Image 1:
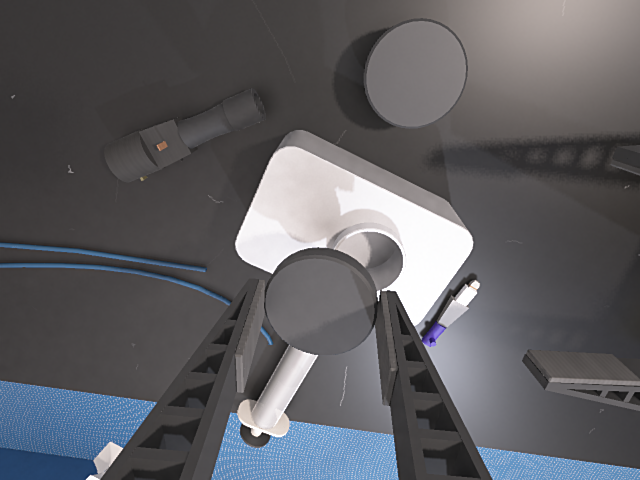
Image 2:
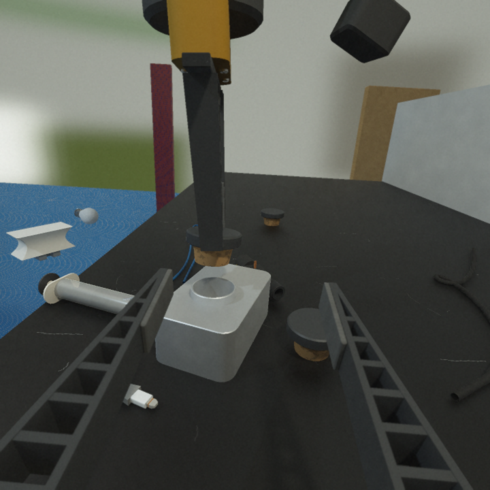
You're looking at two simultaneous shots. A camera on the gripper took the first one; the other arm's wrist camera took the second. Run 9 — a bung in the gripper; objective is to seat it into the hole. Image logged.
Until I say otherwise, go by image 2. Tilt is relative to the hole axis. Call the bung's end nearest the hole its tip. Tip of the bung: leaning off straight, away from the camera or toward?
Toward
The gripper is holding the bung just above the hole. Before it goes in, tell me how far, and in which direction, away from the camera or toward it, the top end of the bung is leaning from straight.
6 degrees, away from the camera
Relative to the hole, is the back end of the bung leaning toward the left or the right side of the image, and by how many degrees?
Toward the right side, 3 degrees
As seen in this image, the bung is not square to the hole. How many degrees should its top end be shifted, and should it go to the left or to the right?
3 degrees, to the left
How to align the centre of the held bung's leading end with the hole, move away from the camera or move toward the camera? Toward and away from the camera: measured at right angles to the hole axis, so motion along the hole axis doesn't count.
Toward
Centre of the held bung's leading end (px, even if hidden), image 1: (327, 279)
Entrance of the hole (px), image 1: (368, 262)
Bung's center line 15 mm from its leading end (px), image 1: (322, 297)
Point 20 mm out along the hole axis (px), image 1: (371, 287)
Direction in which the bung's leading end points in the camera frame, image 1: [0.15, -0.36, 0.92]
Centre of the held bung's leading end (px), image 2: (212, 261)
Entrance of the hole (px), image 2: (213, 286)
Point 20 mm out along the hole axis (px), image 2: (214, 261)
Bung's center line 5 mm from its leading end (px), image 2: (212, 254)
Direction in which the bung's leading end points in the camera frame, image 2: [-0.10, 0.97, 0.23]
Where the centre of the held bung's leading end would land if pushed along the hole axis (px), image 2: (211, 276)
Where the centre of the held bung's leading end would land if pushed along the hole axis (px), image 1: (328, 265)
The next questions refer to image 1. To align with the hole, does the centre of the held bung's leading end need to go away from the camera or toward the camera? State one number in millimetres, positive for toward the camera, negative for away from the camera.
0.5
